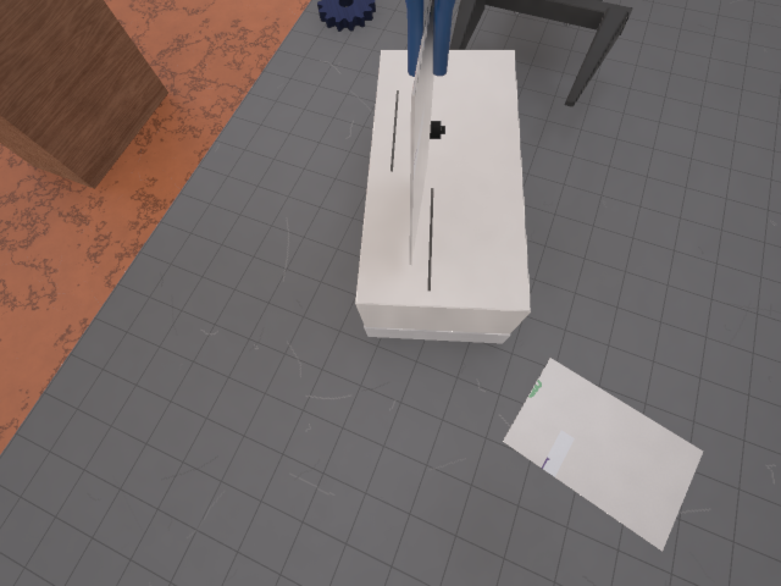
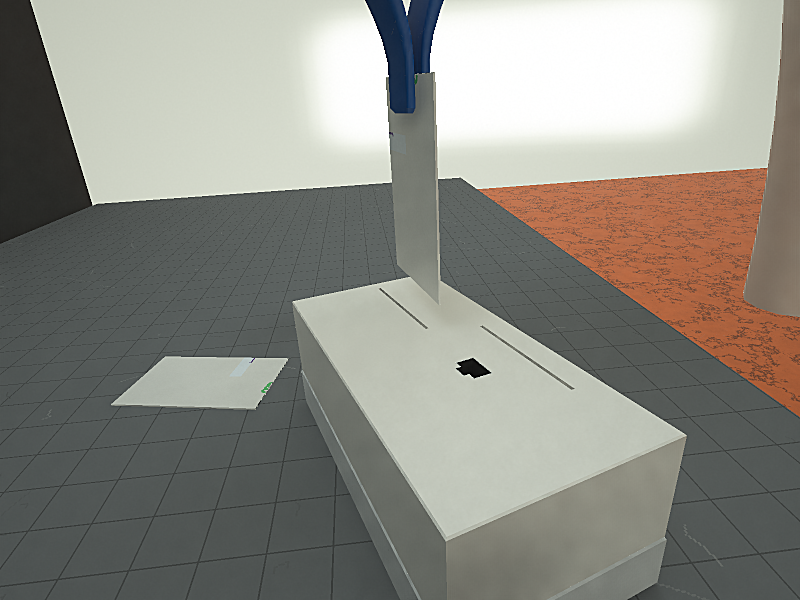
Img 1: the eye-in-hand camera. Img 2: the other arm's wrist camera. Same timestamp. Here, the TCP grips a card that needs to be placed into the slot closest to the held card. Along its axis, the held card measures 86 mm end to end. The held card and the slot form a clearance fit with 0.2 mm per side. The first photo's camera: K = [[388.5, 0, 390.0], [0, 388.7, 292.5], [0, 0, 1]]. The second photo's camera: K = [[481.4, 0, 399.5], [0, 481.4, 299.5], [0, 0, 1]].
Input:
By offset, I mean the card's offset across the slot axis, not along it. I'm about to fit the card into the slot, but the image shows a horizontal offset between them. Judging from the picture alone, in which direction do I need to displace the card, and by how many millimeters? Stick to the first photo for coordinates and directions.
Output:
Right, 6.1 mm.
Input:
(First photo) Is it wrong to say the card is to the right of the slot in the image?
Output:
Yes
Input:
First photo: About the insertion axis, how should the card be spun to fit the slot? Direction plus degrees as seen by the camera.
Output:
CCW 6°
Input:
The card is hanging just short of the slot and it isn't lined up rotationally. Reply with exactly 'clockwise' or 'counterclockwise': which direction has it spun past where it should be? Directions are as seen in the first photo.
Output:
clockwise
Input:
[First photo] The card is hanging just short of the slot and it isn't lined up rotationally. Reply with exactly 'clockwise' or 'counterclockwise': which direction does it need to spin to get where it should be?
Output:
counterclockwise
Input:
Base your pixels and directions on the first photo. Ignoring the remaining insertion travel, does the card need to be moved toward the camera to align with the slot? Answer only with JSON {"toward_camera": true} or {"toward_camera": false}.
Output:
{"toward_camera": true}
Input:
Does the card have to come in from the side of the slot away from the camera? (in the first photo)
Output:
Yes
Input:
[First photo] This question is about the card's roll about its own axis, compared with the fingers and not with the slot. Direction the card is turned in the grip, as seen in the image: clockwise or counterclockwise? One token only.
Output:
clockwise
